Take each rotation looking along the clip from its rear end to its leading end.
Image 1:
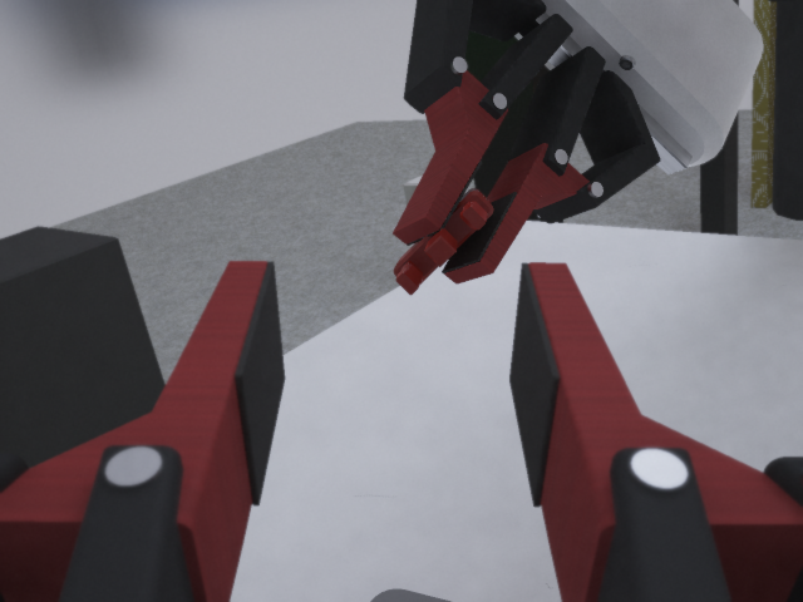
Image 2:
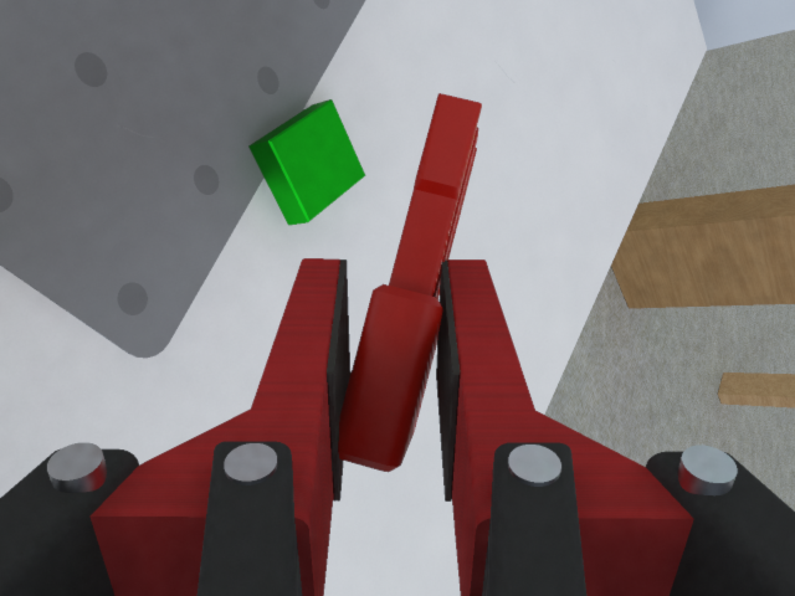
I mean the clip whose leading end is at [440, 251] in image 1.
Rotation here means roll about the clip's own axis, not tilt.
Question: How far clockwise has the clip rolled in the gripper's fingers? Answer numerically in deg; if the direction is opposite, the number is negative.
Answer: -5.0
